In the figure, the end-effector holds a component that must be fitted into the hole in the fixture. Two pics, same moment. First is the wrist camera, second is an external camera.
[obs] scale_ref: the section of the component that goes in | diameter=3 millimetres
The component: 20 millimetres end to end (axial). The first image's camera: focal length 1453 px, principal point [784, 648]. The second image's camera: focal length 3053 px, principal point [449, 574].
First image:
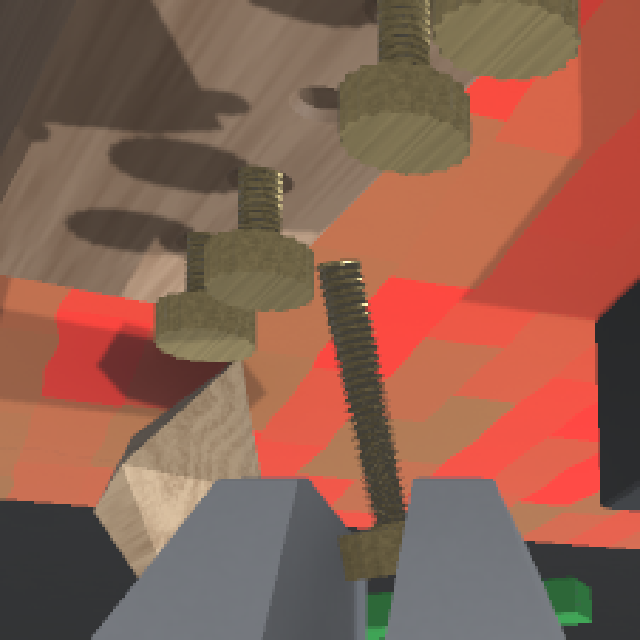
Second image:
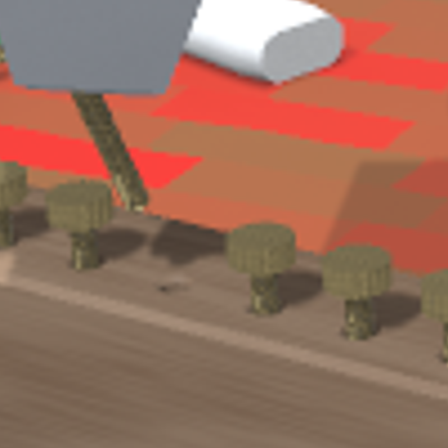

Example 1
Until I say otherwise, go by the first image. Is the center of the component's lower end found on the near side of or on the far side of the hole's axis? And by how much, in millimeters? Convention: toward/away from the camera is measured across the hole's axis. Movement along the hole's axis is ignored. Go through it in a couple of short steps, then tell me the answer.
The first image: tip at [338, 263], hole at [324, 104]
The second image: tip at [138, 205], hole at [174, 284]
Let g be the gap along the axis, d the offset away from the first image's camera, and s the offset to the right in the first image
s ≈ 0.8 mm
In the first image it looks 9.5 mm out along the axis: 0.88 g + 0.48 d = 9.5
In the second image it looks -2.9 mm across the axis (right is positive): -0.95 d - 0.32 s = -2.9
Solving: g = 9.3 mm, d = 2.8 mm
Final answer: 2.8 mm to the far side
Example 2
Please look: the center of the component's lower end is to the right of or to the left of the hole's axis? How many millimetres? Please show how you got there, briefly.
Tip at [338, 263], hole at [324, 104]
Gap along the axis ≈ 9.3 mm
Pushed straight in, it lands at [337, 128]
Its miss has a component of 12.4 px right
Scale that way ≈ 16.38 px/mm
Offset = 12.4 / 16.38 = 0.8 mm
Final answer: 0.8 mm right
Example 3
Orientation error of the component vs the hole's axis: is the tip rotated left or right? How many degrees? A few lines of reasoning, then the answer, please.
Tip at [338, 263]
10 mm back along its center line: [370, 418]
If it were straight, that would be at [338, 413]
The difference has a component of 31.8 px right
At about 16.24 px/mm, that's 31.8 / 16.24 = 2.0 mm
Its rear end leans asin(2.0 / 10) = 12° that way, so its tip points left
Final answer: 12° left
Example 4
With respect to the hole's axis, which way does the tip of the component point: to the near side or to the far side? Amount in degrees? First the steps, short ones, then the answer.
If it were straight, the component would be seen about 67° from end-on
It's seen about 81° from end-on
Its rear end leans 81 - 67 = 14° to the far side, so its tip points to the near side
Final answer: 14° to the near side
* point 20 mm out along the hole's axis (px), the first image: [326, 409]
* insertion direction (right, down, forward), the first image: [-0.05, -0.99, 0.15]
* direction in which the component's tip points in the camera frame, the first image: [-0.16, -0.98, -0.15]
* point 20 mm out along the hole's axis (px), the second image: [157, 107]
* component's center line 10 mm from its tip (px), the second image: [101, 125]
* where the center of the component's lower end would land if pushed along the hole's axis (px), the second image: [146, 285]
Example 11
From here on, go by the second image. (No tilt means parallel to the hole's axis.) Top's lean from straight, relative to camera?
6° toward the camera.
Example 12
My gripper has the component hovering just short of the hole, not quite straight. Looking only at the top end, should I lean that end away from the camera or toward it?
Away from the camera.
